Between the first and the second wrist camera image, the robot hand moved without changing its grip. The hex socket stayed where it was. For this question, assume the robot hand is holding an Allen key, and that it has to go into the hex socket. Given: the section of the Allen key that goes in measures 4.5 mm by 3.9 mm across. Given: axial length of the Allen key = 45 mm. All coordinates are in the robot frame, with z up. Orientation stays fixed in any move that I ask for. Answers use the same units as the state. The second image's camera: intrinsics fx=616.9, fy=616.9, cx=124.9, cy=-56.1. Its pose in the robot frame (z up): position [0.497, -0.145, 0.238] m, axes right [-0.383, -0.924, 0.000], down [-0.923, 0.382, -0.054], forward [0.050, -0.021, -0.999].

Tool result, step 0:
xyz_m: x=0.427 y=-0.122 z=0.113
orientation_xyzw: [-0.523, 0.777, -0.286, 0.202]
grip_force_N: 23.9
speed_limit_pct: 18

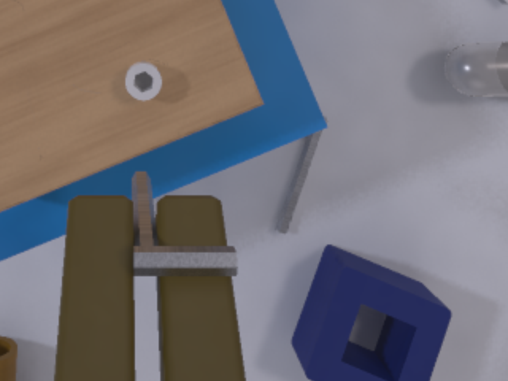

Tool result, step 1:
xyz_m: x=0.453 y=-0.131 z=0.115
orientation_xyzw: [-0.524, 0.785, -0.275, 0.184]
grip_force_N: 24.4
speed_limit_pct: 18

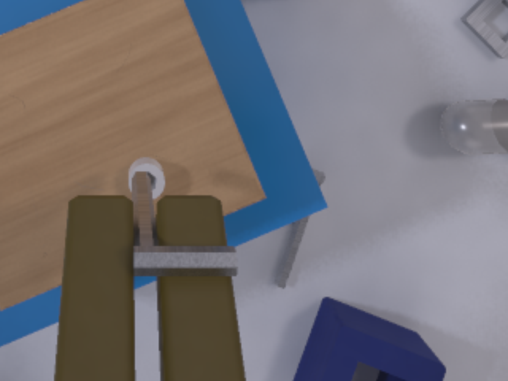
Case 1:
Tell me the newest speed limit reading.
18%

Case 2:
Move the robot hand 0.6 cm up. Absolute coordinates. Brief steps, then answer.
Now at x=0.453 y=-0.131 z=0.115
Move by x=0.000 y=0.000 z=0.006
x: 0.453 + 0.000 = 0.453
y: -0.131 + 0.000 = -0.131
z: 0.115 + 0.006 = 0.121
Answer: x=0.453 y=-0.131 z=0.121

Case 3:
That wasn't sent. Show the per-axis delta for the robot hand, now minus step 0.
x=0.026 y=-0.009 z=0.002

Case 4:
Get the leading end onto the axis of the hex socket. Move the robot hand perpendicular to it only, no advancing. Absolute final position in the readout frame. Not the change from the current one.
x=0.449 y=-0.131 z=0.115
